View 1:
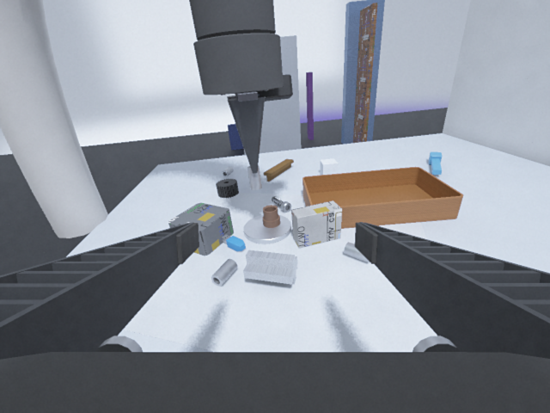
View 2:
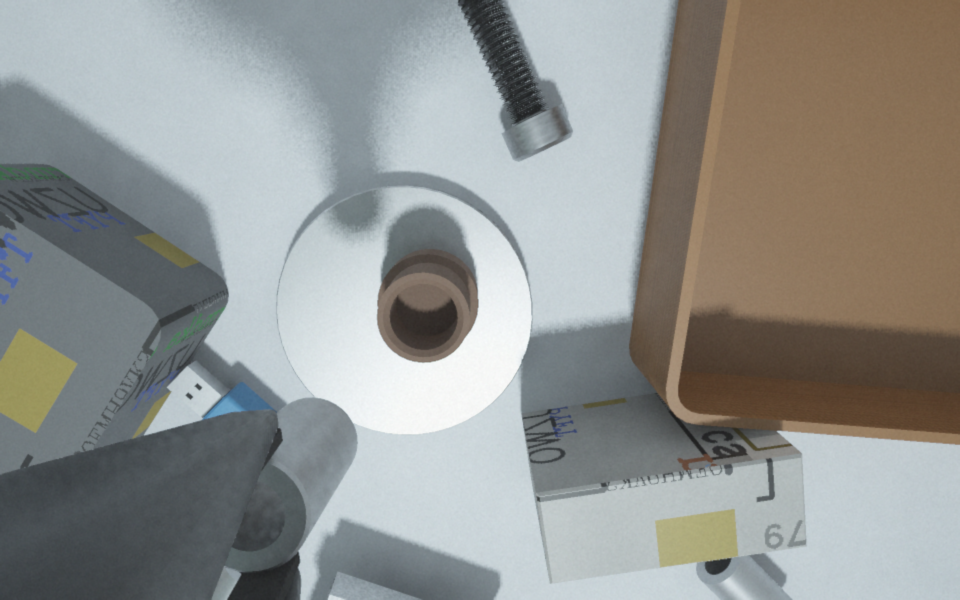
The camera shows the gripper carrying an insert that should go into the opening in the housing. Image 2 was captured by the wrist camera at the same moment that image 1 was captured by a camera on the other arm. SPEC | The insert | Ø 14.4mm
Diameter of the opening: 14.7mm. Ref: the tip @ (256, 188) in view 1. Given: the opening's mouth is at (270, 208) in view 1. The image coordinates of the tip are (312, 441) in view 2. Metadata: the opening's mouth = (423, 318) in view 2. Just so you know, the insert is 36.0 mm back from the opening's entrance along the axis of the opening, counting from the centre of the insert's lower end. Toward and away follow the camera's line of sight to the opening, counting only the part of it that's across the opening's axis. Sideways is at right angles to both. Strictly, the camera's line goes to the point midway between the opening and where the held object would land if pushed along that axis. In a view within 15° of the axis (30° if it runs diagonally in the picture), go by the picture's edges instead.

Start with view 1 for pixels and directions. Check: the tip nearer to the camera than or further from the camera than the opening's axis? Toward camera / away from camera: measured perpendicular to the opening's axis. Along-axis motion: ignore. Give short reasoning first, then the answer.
View 1: tip at (256, 188), opening at (270, 208)
View 2: tip at (312, 441), opening at (423, 318)
Let g be the gap along the axis, d the offset away from view 1's camera, and s the offset to the right in view 1
s ≈ -14.7 mm
In view 1 it looks 26.1 mm out along the axis: 0.88 g + 0.47 d + 0.01 s = 26.1
In view 2 it looks 24.1 mm out along the axis: 0.25 g - 0.92 d - 0.3 s = 24.1
Solving: g = 36.0 mm, d = -11.6 mm
So: nearer
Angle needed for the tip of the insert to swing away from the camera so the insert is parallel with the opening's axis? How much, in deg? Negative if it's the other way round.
7
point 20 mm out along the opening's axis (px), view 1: (268, 194)
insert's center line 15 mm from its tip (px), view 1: (254, 176)
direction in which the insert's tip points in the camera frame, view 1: [0.11, 0.93, 0.35]
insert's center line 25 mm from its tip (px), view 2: (255, 507)
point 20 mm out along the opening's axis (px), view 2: (414, 345)
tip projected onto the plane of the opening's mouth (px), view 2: (355, 368)
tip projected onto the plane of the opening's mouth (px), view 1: (259, 214)
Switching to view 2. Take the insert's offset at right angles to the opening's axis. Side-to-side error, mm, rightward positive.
-8.4 mm
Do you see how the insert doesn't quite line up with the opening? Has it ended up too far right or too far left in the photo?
It's ended up too far left.
